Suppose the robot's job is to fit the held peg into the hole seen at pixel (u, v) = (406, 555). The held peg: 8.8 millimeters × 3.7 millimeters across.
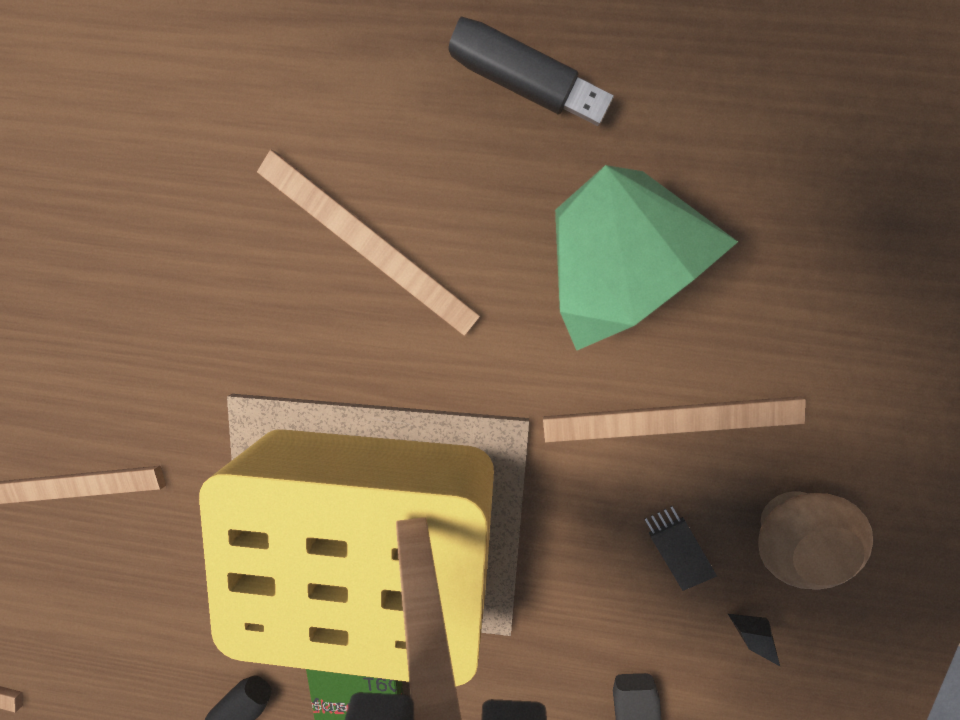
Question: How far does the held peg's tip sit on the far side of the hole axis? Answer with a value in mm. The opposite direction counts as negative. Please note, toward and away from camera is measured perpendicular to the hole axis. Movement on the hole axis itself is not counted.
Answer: -13
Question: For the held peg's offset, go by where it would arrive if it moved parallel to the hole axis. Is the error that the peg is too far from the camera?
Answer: No
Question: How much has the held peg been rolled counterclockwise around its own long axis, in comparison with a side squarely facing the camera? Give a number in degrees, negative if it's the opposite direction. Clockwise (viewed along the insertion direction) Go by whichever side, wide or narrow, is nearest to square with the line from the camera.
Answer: -5
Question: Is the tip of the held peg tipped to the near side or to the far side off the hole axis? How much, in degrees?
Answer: near side, 1°
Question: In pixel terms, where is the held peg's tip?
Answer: (411, 524)
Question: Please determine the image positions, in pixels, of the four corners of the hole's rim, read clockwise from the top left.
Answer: (391, 548), (422, 551), (421, 563), (391, 560)
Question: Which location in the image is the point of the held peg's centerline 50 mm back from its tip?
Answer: (432, 687)
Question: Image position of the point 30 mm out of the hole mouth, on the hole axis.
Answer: (379, 631)
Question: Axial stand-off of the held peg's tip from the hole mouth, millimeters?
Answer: 3 mm
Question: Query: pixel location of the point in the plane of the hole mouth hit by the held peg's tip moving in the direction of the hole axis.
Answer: (413, 518)
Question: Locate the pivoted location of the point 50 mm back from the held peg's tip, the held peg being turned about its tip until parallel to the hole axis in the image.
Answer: (355, 668)
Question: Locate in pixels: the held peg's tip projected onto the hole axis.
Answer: (404, 562)
